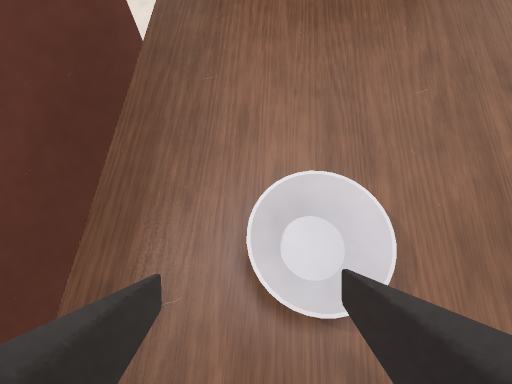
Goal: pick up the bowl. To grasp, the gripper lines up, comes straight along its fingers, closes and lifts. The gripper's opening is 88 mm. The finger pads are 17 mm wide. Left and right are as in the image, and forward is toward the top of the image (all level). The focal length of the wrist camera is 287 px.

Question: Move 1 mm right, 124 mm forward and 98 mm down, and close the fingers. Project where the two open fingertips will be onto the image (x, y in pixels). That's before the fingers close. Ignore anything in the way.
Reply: (208, 163) and (299, 162)

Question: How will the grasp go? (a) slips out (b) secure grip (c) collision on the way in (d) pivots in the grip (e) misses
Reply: e
